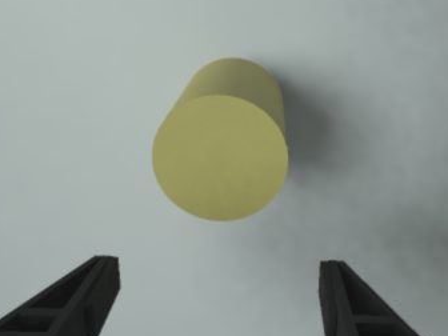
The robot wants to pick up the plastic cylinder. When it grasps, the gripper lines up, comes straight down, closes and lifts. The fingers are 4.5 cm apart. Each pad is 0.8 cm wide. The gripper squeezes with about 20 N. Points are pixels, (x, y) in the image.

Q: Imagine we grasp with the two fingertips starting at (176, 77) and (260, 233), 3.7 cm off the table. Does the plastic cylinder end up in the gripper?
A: Yes
